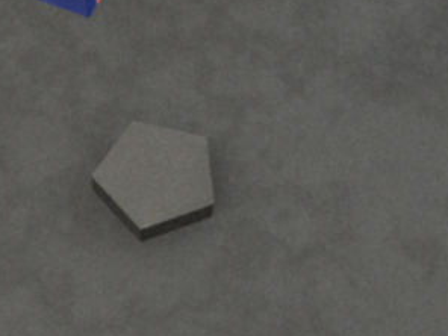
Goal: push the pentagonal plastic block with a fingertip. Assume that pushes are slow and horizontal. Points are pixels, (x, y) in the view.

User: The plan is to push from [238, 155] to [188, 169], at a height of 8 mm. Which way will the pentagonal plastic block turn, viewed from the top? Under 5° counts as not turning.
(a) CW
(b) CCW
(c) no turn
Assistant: c
